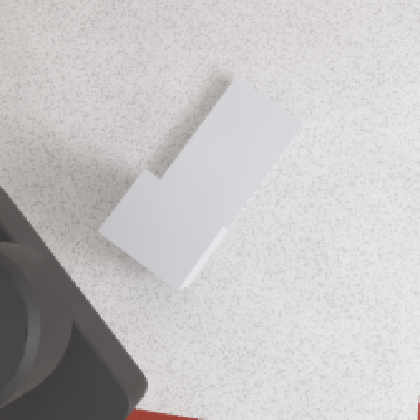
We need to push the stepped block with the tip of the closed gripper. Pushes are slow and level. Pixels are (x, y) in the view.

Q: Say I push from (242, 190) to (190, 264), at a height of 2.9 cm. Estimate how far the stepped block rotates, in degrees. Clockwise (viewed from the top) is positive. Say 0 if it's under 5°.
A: 29
